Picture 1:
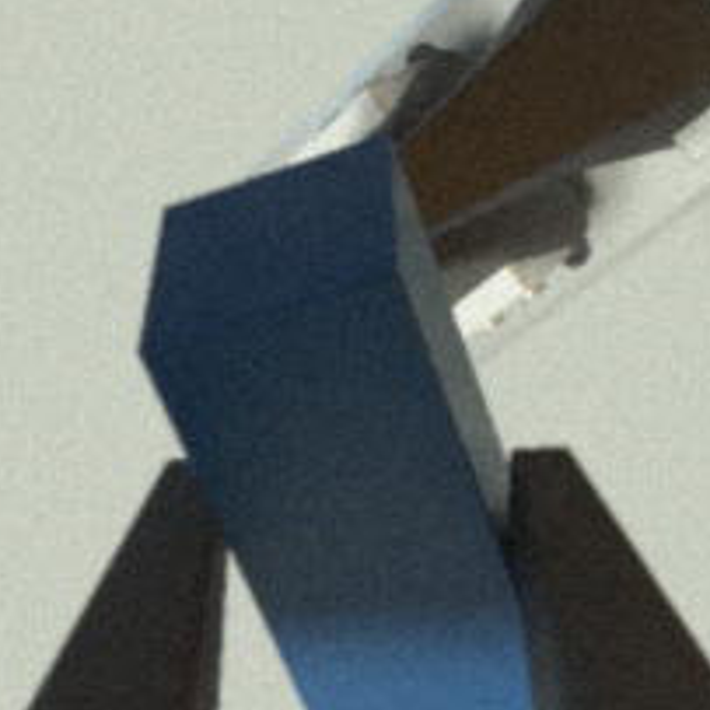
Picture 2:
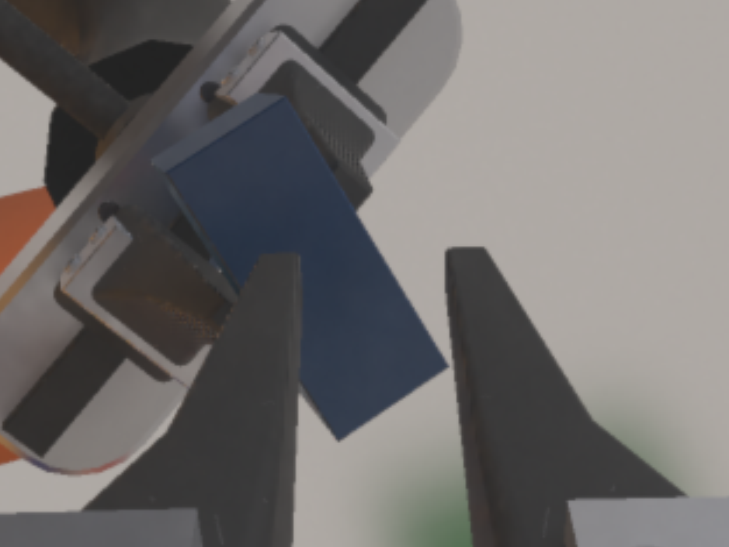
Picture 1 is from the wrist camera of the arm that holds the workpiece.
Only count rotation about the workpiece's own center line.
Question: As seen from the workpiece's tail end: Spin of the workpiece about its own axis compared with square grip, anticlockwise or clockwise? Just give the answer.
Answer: Anticlockwise
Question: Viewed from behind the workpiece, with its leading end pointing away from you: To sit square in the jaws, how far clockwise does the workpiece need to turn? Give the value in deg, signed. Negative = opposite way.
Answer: 17
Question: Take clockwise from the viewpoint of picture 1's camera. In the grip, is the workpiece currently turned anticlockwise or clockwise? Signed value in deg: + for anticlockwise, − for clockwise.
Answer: 17
